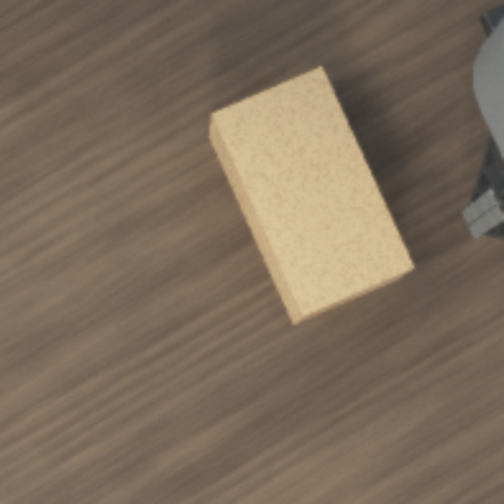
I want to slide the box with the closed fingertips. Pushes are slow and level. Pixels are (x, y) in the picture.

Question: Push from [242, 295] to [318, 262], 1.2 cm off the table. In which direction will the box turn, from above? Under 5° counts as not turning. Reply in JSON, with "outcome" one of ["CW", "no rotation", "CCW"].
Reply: {"outcome": "CCW"}
